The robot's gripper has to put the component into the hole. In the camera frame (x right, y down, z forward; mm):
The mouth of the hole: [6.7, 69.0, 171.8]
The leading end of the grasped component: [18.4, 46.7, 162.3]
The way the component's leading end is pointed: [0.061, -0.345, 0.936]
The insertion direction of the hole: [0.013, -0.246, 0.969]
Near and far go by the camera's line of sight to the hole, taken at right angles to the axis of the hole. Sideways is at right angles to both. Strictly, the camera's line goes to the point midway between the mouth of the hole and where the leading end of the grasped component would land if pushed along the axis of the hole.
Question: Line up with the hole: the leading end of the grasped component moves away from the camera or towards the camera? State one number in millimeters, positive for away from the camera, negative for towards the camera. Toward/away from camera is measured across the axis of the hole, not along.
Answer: 22
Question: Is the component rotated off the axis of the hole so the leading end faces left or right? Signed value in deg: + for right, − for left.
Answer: 3
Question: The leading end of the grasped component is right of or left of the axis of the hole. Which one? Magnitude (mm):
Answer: 14 mm right
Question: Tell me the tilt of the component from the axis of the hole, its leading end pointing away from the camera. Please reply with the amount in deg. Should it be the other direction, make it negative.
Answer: -6
